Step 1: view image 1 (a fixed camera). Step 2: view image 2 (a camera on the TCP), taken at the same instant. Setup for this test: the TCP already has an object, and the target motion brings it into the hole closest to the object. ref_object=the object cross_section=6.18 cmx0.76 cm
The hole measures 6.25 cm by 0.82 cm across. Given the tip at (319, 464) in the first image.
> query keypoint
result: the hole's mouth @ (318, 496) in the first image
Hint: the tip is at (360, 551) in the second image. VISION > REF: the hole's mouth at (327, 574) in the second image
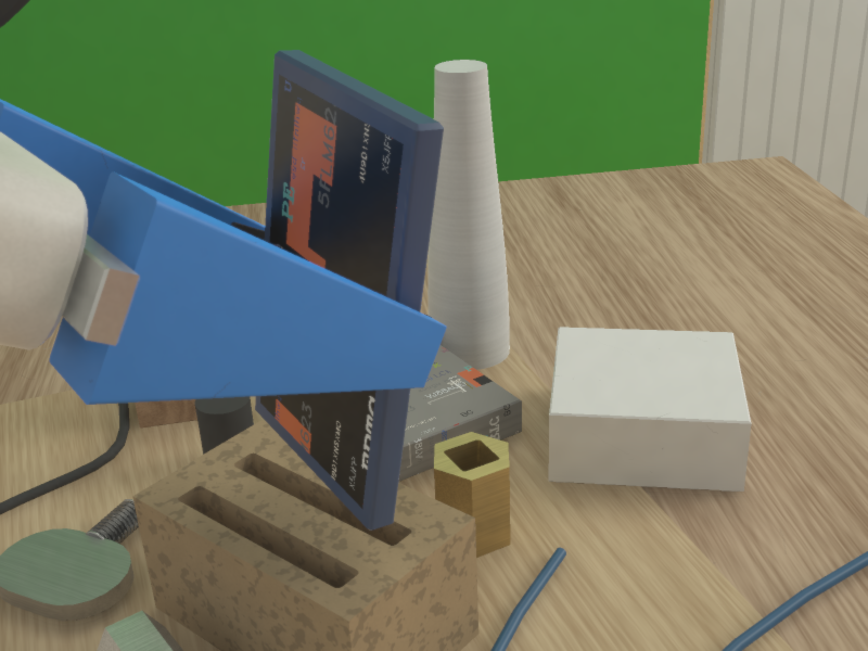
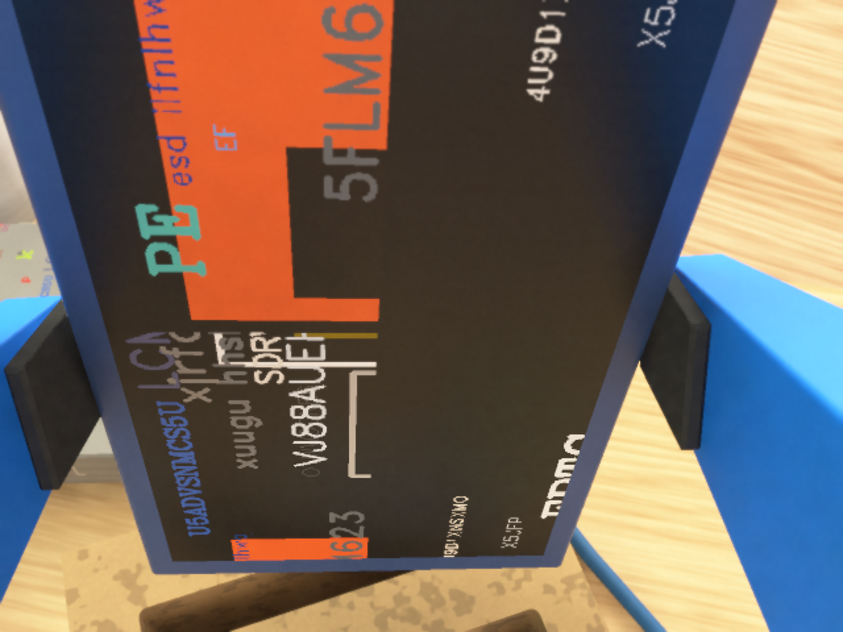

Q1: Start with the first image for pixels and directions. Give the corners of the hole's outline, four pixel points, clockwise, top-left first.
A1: (231, 465), (252, 452), (413, 530), (393, 547)
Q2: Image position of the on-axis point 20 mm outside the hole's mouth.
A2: (311, 435)
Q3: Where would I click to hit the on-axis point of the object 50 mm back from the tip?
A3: (334, 294)
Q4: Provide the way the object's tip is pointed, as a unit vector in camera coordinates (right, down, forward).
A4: [-0.12, 0.89, 0.44]
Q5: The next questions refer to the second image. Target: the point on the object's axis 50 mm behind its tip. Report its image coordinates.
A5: (368, 335)
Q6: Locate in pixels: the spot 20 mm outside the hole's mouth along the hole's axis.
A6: (315, 530)
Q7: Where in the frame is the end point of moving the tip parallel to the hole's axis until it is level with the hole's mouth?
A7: (366, 582)
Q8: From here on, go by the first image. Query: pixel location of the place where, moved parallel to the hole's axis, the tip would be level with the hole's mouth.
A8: (324, 509)
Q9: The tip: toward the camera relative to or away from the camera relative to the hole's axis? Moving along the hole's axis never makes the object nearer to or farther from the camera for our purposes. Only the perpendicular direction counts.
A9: toward
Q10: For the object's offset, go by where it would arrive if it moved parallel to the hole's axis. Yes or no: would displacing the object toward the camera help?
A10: No
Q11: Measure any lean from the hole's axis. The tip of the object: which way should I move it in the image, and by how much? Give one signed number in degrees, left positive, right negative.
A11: -9.3°
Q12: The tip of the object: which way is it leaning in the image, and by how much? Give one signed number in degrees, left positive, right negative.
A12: 9.3°
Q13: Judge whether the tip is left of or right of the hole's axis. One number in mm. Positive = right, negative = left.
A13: 1
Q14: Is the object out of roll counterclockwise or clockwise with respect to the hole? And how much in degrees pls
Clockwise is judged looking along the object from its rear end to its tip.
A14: clockwise, 15.6°
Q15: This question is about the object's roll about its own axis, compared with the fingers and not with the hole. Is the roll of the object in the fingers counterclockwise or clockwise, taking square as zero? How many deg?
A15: counterclockwise, 0.7°
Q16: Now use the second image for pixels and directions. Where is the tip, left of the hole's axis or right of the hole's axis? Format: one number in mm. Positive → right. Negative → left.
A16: 6
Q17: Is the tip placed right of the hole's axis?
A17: yes
